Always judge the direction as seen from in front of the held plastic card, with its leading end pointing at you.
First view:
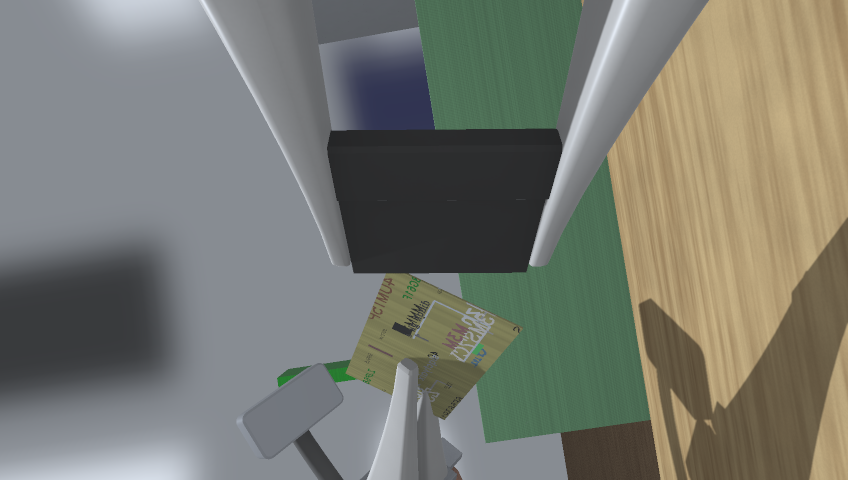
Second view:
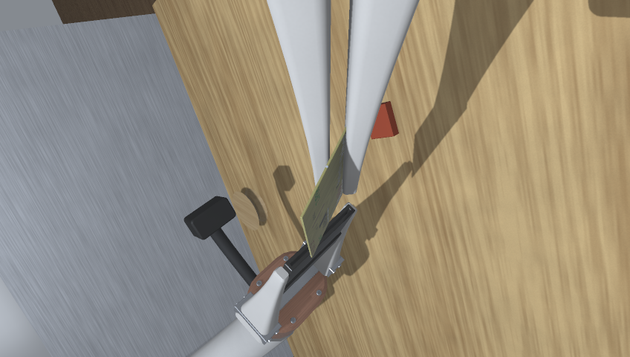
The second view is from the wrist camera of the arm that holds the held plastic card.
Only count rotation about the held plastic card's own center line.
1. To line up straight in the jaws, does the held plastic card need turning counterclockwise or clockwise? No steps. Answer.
Clockwise
